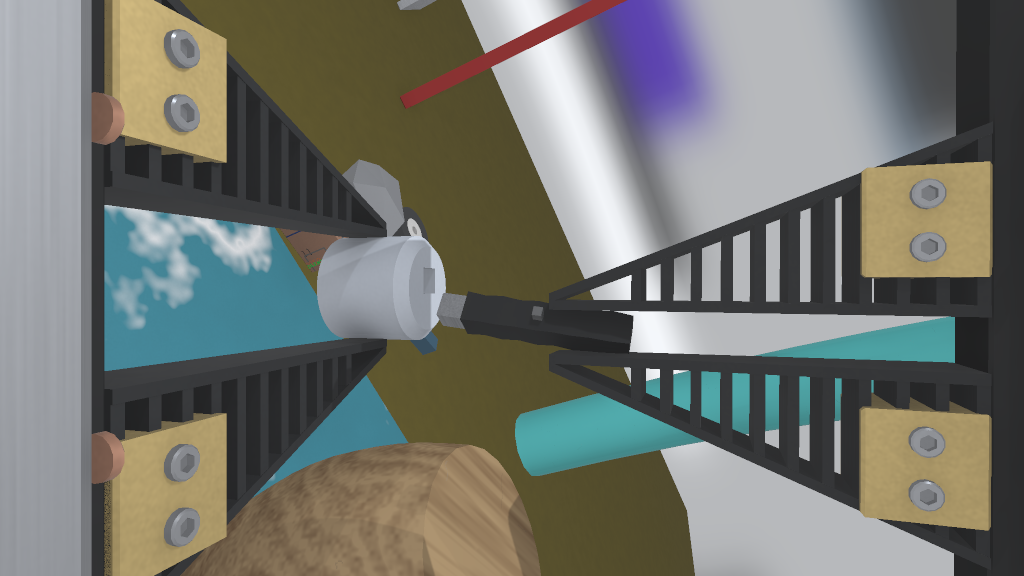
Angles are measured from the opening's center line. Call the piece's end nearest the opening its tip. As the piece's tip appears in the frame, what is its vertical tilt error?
Tip tilted up
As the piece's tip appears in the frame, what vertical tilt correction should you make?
Tip tilted down
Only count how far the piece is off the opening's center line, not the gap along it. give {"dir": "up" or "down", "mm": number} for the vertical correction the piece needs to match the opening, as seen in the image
{"dir": "up", "mm": 6.0}
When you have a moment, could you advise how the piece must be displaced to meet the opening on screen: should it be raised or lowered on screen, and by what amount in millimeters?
Raised, 6.0 mm
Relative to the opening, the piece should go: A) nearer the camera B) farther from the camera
B
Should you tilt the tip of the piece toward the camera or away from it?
away
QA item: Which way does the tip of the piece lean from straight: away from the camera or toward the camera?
The tip leans 4° toward the camera.
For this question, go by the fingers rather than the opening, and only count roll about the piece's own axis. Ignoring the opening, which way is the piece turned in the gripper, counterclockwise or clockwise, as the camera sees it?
It's turned clockwise in the gripper.
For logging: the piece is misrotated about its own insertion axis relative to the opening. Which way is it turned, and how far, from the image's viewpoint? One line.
clockwise 29 degrees
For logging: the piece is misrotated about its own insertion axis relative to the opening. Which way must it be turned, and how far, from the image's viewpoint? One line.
counterclockwise 29 degrees
